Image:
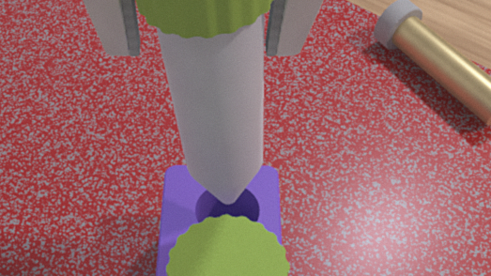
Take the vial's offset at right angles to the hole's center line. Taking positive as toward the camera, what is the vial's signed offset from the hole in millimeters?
+4.2 mm
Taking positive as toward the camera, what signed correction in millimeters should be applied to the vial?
-4.2 mm
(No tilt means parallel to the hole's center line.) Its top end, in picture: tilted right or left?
left
